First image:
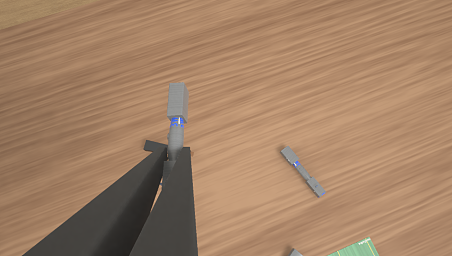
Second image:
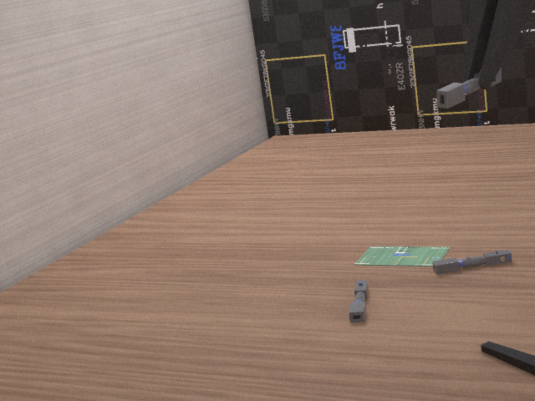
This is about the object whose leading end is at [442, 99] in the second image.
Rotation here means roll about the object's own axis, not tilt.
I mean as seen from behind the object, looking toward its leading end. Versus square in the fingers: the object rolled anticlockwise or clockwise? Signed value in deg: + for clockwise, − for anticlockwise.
-6

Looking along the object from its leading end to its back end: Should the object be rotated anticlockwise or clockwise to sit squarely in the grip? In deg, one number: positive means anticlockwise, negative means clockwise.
6

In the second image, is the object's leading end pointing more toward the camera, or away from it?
toward

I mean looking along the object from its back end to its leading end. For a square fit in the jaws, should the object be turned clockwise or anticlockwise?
clockwise
